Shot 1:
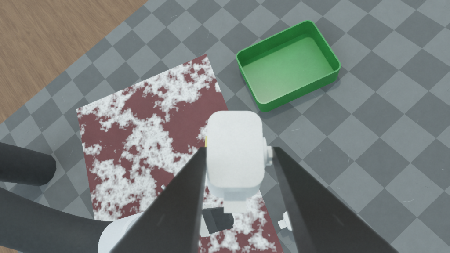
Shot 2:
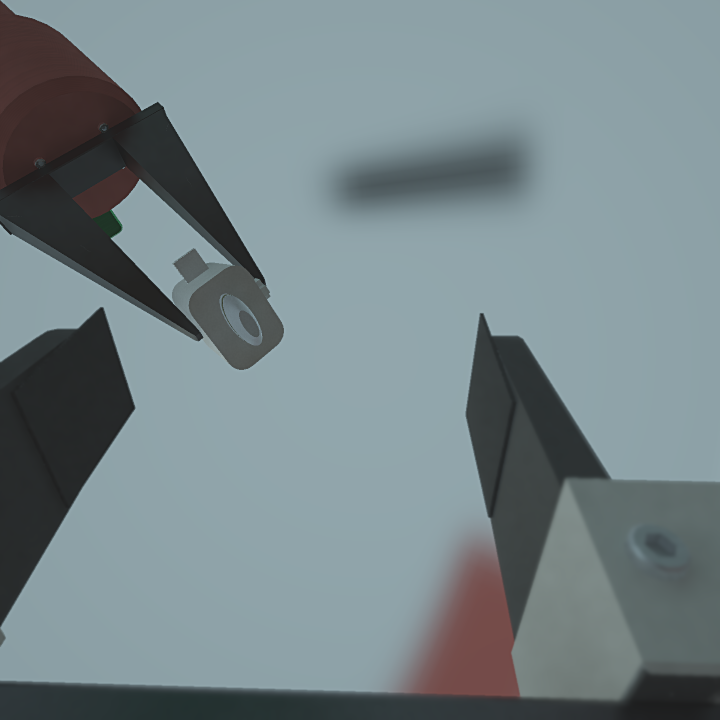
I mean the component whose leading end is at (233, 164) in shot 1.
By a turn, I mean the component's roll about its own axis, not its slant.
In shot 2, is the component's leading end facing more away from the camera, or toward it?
toward
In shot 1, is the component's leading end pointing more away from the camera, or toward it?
away
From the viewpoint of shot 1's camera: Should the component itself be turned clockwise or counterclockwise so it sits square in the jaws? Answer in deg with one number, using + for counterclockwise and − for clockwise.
0
